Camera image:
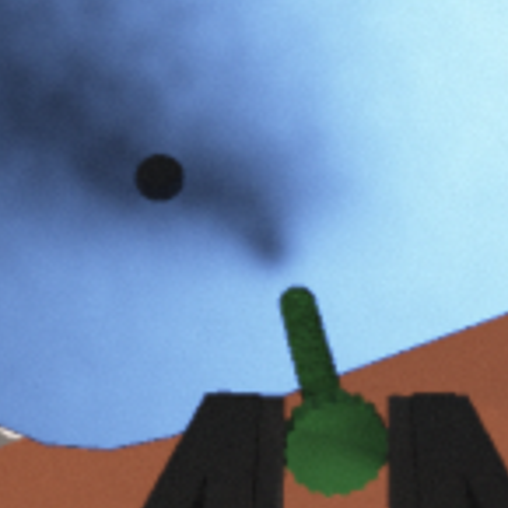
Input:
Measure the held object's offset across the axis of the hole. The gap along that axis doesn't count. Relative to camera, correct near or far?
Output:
Near
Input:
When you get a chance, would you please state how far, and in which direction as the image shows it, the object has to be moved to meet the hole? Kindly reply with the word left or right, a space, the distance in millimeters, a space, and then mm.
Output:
left 8.3 mm
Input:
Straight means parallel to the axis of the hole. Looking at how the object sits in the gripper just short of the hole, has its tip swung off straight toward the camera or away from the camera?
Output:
Its tip has swung 5° toward the camera.
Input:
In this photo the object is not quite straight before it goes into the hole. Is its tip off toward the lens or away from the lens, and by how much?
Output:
Toward the lens, 5°
